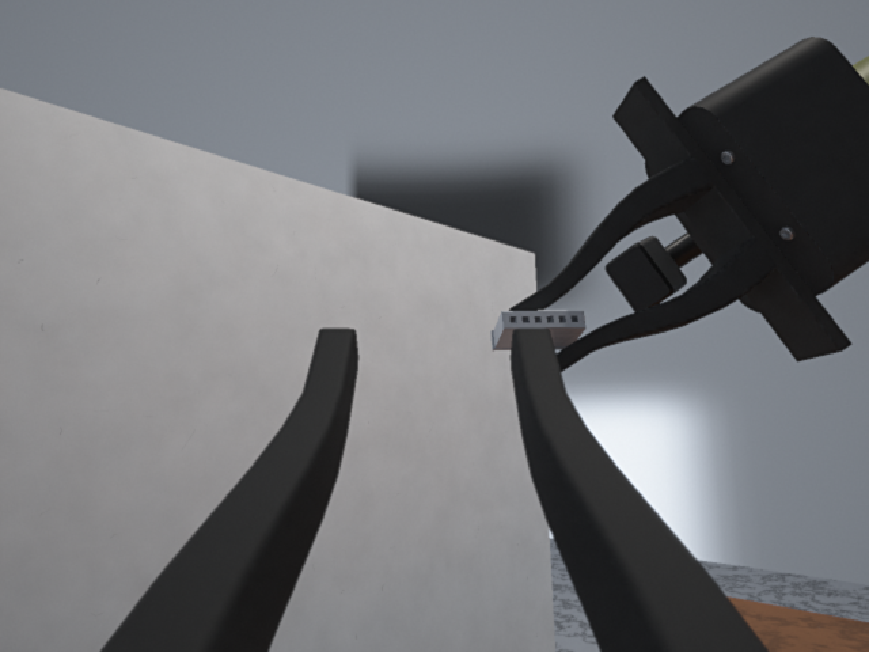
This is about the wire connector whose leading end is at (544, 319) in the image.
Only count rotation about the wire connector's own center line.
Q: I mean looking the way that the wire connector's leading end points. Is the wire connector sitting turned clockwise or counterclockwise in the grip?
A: Counterclockwise
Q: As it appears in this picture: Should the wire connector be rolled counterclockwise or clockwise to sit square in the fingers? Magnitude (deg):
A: 32° counterclockwise
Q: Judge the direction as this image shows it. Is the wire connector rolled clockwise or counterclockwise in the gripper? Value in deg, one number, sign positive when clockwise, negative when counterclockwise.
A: 32
